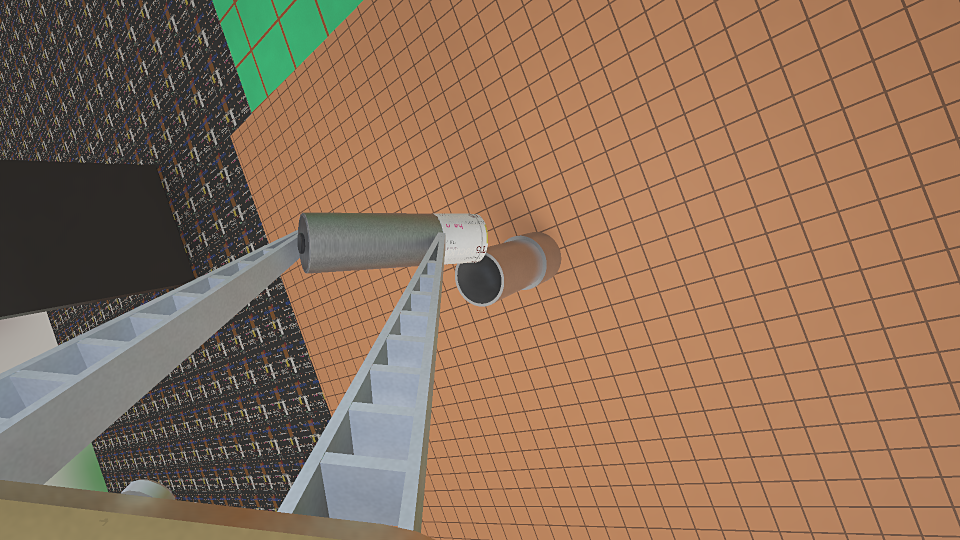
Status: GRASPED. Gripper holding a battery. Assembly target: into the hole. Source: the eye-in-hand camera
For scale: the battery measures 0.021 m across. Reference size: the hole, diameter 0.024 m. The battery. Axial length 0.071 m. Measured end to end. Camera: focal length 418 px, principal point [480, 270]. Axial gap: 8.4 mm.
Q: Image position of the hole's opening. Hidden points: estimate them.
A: [478, 278]
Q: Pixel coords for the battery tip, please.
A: [475, 238]
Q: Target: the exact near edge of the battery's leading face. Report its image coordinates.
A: [488, 231]
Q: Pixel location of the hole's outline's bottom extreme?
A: [485, 303]
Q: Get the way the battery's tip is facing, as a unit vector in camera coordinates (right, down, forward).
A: [0.84, -0.07, 0.54]
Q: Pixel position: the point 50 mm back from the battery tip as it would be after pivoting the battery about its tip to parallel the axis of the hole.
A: [397, 254]
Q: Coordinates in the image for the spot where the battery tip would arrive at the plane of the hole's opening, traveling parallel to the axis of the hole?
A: [484, 236]
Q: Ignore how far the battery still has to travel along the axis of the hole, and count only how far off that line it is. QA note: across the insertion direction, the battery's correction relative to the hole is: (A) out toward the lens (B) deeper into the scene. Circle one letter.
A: B
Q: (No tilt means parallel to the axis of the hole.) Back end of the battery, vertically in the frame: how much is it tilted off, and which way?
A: 11°, up
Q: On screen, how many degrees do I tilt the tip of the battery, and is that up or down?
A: 11°, up
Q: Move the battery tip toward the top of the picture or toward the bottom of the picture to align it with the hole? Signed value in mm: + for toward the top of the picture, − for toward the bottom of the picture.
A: -18
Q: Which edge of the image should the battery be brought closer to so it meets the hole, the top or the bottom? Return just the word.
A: bottom
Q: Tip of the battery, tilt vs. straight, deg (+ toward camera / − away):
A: 24°
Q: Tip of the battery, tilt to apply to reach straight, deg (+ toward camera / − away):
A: -24°
